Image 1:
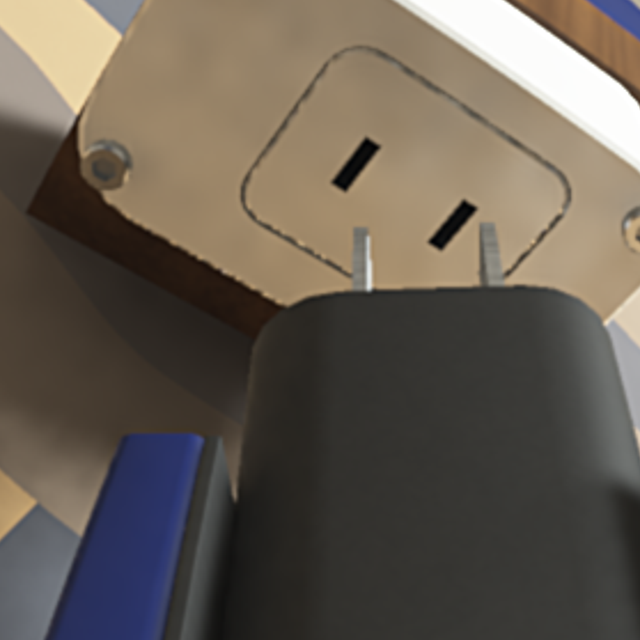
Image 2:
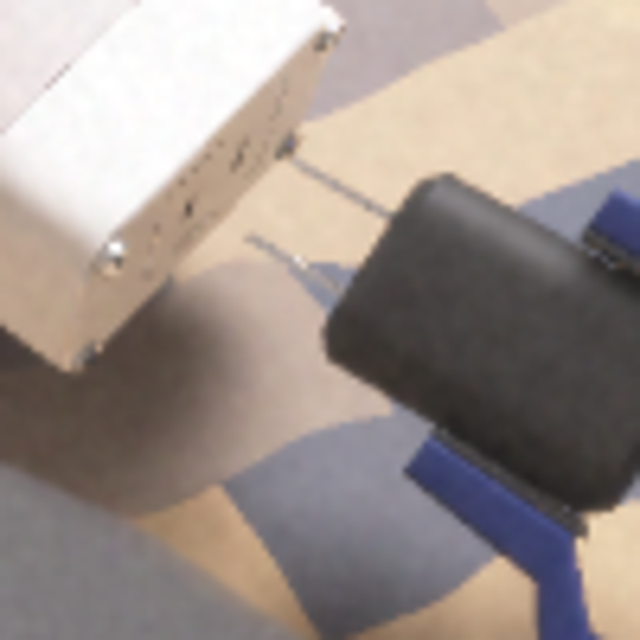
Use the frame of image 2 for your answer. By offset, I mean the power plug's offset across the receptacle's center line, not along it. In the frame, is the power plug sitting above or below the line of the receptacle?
Above
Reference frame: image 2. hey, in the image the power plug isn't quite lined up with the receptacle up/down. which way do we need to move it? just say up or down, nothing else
down
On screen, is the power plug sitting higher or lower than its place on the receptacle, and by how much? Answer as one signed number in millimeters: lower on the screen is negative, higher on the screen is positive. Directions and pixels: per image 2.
+2.4 mm
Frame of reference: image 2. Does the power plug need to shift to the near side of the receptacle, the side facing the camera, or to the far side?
near
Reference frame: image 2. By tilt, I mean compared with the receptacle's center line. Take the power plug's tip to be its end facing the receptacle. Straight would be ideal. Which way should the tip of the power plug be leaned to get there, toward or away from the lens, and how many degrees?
Away from the lens, 2.5°
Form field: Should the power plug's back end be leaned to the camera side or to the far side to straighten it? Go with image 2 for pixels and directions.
The back end should be leaned 2.5° to the camera side.
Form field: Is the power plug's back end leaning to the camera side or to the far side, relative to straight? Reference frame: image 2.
The back end leans 2.5° to the far side.
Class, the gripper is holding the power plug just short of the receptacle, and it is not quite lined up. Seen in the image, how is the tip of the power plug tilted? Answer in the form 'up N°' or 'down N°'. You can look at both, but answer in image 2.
down 3.8°
